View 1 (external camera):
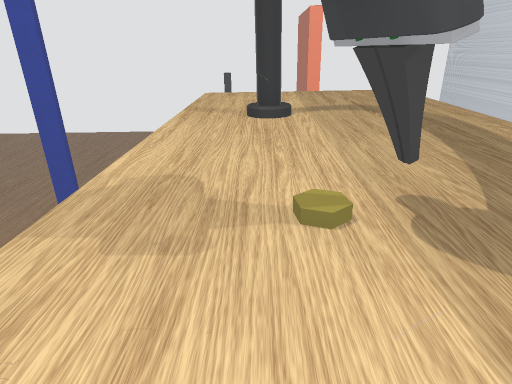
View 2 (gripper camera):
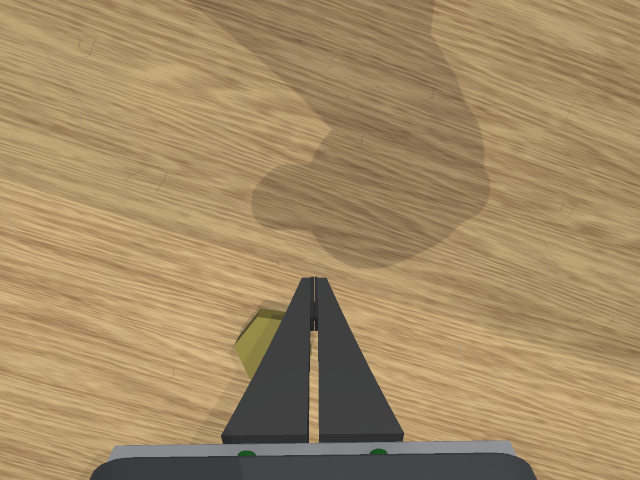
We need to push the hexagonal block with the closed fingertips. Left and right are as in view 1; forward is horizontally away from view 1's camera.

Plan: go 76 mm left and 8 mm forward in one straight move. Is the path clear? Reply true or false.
true
